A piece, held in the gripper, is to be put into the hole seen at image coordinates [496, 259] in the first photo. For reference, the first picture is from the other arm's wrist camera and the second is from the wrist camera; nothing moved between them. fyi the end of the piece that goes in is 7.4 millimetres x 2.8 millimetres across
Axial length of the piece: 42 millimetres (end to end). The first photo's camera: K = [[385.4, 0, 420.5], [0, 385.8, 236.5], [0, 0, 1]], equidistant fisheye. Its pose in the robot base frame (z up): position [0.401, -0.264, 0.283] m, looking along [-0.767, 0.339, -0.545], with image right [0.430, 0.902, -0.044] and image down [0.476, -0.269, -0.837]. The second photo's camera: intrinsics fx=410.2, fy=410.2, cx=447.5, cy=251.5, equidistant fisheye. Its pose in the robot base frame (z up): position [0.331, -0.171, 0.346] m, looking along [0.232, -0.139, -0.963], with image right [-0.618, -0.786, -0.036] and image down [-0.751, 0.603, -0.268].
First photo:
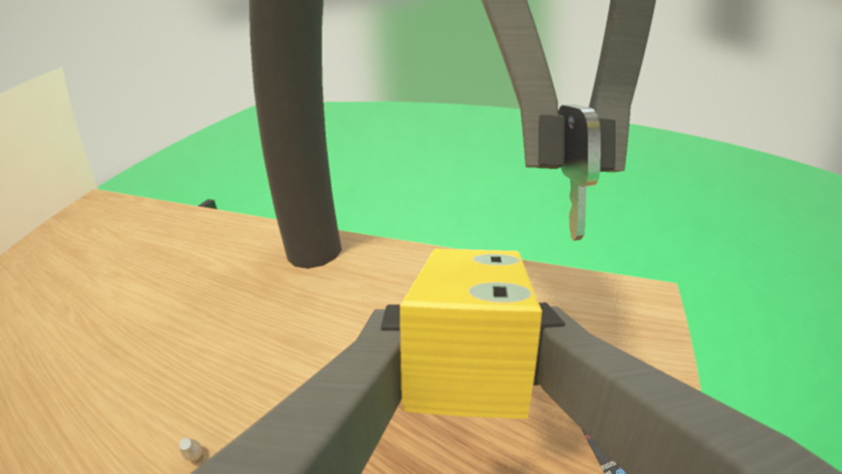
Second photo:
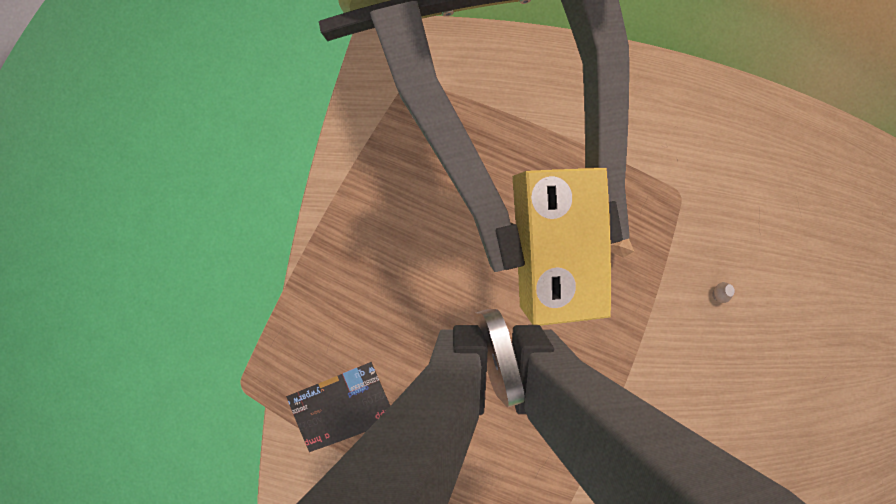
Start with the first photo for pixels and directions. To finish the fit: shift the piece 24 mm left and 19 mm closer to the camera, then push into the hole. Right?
No. Tilt the piece's back end 3° right and 15° farther from the camera, pivoting on its tip. Twist it 10° clockwise, as seen from its back end. Then make that move, and guide it straight in.

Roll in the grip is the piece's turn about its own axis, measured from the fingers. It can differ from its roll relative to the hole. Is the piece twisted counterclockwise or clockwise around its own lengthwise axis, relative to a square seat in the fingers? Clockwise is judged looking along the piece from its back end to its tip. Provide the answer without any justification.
Counterclockwise
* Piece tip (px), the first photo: [576, 239]
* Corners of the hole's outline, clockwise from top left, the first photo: [490, 256], [500, 256], [502, 262], [490, 262]
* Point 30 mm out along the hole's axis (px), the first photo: [498, 152]
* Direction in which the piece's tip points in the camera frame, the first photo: [0.12, 0.91, 0.40]
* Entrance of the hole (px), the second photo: [556, 288]
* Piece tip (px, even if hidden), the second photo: [478, 344]
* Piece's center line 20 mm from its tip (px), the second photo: [489, 351]
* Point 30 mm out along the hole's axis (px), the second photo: [587, 312]
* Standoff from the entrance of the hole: 4 mm
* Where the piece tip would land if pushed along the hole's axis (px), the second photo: [477, 340]
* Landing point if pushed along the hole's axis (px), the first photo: [575, 250]
